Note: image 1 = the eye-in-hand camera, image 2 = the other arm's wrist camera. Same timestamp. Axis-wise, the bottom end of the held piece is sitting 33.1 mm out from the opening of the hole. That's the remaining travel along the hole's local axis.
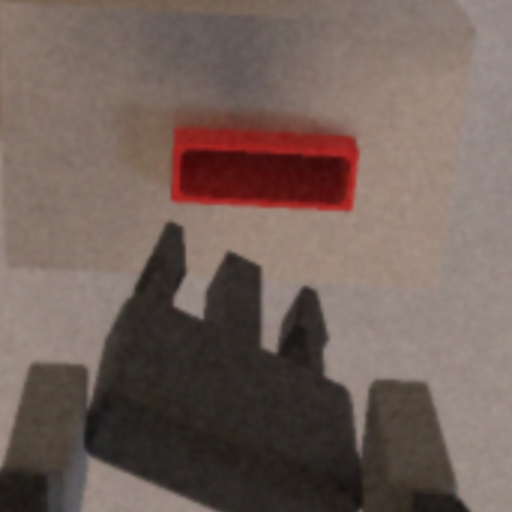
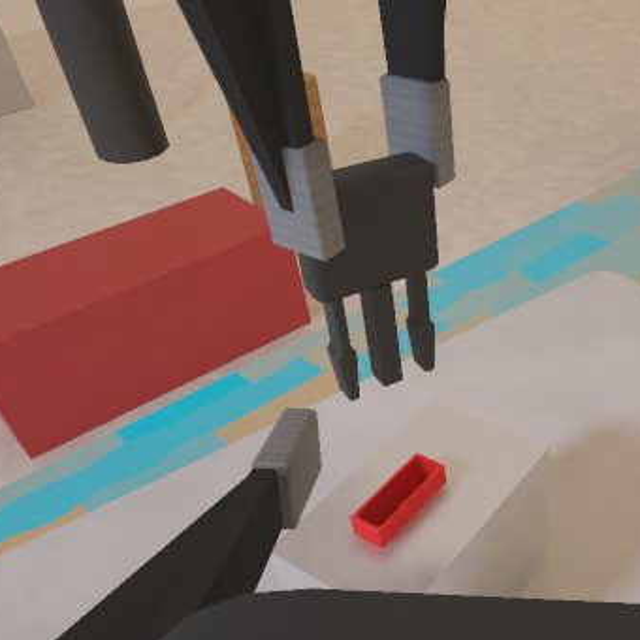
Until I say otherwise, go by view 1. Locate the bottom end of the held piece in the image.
(233, 276)
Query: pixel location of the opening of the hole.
(264, 176)
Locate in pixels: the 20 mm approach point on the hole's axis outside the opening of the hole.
(268, 225)
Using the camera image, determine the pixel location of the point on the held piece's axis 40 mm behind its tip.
(226, 429)
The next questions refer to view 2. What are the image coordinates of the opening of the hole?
(398, 490)
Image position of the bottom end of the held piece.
(387, 378)
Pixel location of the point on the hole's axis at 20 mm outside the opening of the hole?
(389, 434)
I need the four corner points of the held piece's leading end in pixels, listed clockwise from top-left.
(338, 387), (421, 356), (435, 369), (350, 401)
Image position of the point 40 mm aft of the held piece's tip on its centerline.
(365, 217)
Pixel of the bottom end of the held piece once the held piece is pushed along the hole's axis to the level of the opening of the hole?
(403, 475)
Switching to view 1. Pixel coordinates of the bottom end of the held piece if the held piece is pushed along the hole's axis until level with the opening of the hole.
(231, 190)
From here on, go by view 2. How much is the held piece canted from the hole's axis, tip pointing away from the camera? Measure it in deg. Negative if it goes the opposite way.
-1
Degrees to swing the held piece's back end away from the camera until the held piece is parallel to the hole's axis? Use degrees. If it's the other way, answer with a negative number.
-1
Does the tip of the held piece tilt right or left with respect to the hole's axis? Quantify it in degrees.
left, 1 degree
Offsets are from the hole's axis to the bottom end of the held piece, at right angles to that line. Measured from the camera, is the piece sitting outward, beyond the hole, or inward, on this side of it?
Outward
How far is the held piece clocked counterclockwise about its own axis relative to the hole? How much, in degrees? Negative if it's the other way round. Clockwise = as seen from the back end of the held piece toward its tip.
-23
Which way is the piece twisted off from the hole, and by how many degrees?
Clockwise, 23°
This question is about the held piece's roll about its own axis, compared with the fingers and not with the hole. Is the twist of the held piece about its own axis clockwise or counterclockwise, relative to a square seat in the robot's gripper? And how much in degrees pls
clockwise, 23 degrees
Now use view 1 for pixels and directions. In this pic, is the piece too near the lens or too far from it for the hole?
Too far
